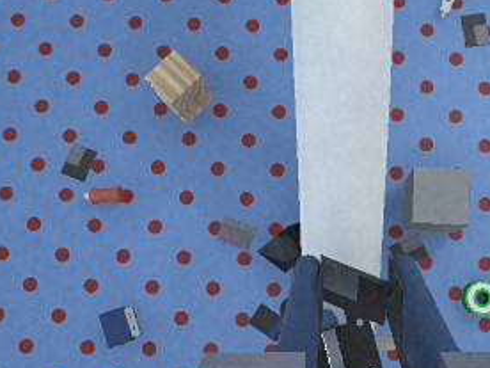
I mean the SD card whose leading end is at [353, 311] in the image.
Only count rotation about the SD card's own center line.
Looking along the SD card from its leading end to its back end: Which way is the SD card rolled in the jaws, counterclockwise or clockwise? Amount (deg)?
Counterclockwise, 25°

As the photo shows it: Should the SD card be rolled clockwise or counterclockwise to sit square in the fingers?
Counterclockwise

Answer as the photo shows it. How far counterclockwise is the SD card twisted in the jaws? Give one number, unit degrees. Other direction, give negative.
-25

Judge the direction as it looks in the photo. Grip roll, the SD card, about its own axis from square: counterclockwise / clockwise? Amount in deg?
Clockwise, 25°
